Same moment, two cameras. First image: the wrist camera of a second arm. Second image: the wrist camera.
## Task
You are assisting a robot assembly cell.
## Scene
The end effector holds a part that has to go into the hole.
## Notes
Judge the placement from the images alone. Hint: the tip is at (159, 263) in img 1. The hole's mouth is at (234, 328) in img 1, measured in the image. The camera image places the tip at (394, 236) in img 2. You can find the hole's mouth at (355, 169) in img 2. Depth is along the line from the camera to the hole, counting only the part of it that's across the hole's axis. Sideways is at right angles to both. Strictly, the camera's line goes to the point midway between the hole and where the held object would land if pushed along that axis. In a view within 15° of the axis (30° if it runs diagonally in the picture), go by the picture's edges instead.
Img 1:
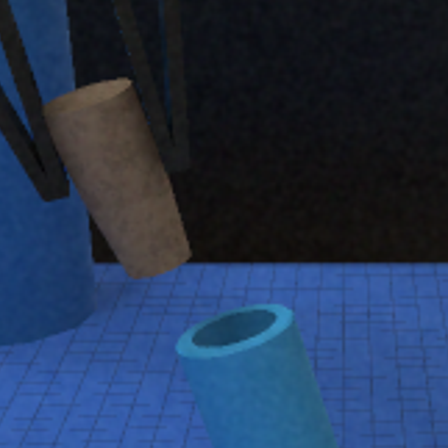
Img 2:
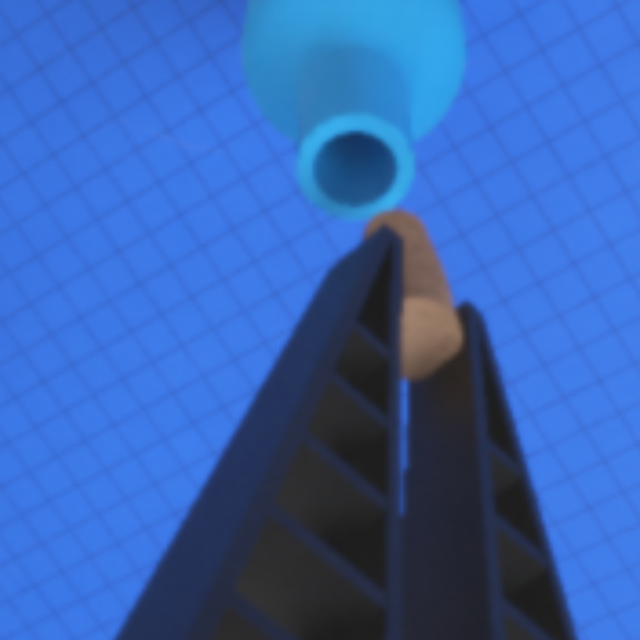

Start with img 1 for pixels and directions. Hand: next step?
Tilt the part's rear end 3° right, pivoting on its tip. Shift the part 6.6 mm right and 1.1 mm away from the camera. Then push it straight in.

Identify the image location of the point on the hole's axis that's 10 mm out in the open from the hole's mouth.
(212, 265)

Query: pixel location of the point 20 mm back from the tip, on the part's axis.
(99, 129)

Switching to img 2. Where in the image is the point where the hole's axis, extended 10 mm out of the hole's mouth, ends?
(355, 202)

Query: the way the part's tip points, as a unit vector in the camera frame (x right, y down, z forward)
[-0.05, -0.51, 0.86]

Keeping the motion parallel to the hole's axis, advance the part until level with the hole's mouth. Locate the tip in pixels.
(392, 193)

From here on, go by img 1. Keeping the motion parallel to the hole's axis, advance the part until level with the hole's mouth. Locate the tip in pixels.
(189, 345)
